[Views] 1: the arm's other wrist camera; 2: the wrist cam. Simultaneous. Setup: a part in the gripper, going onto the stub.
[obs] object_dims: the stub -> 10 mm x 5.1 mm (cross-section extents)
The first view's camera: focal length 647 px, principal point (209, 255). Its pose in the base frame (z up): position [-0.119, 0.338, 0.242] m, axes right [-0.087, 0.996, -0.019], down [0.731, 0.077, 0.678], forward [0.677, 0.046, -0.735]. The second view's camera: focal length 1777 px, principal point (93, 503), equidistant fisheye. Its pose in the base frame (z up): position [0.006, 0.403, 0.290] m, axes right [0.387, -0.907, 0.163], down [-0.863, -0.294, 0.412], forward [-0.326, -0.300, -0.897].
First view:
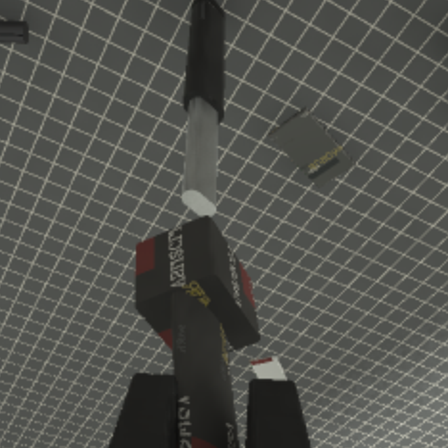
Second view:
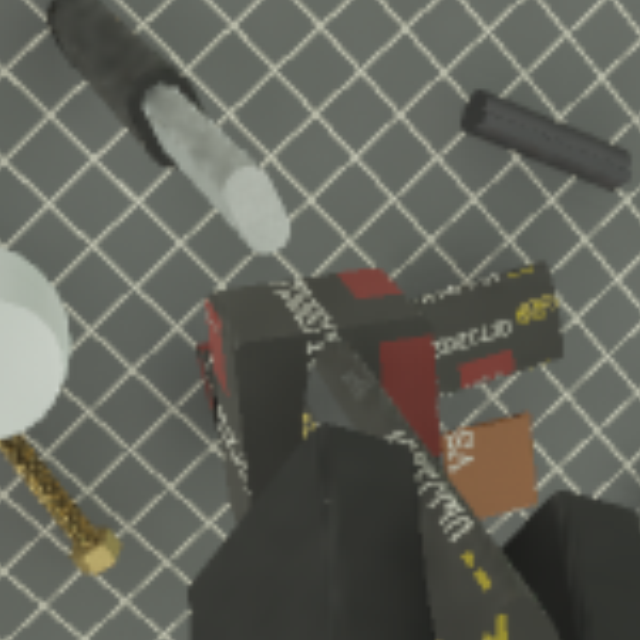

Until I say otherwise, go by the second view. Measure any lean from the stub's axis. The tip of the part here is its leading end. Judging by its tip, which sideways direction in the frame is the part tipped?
Right
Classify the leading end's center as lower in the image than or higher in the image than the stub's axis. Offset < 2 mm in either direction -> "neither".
Lower
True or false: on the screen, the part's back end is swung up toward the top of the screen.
True
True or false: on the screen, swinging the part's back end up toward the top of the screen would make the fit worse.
True
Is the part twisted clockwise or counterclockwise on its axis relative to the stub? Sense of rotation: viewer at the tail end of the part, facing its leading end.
Clockwise
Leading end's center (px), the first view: (195, 263)
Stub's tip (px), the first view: (198, 204)
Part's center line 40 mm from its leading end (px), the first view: (209, 441)
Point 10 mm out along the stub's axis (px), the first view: (197, 230)
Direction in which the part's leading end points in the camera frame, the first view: [-0.07, -0.69, 0.72]
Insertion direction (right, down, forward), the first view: [0.02, -0.68, 0.73]
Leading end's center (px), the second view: (306, 391)
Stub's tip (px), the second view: (257, 210)
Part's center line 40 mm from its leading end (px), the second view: (418, 574)
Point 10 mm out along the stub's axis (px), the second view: (283, 236)
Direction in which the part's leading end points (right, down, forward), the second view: [-0.08, -0.37, 0.92]
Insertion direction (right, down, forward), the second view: [-0.16, -0.41, 0.90]
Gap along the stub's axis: 30 mm
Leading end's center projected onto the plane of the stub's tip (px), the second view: (227, 288)
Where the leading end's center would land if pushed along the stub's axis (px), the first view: (199, 174)
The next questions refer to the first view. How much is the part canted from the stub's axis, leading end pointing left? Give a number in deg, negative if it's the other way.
+5
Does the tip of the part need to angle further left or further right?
Further right
